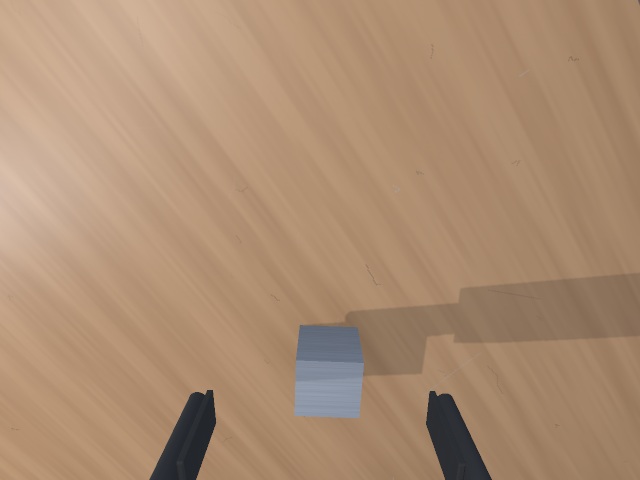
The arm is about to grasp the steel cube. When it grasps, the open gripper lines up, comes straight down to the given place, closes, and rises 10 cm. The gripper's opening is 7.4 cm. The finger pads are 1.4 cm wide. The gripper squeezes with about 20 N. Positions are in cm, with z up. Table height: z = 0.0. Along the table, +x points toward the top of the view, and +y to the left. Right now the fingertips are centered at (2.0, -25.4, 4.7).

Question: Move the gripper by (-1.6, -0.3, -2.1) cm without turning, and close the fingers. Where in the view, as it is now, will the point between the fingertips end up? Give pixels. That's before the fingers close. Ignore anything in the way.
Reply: (328, 401)

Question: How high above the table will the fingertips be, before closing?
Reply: 2.6 cm

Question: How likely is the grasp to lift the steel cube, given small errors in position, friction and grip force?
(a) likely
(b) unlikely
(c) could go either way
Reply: c

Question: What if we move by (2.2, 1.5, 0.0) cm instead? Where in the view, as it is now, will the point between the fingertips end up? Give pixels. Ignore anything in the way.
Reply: (275, 351)

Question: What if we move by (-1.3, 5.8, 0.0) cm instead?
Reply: (160, 435)
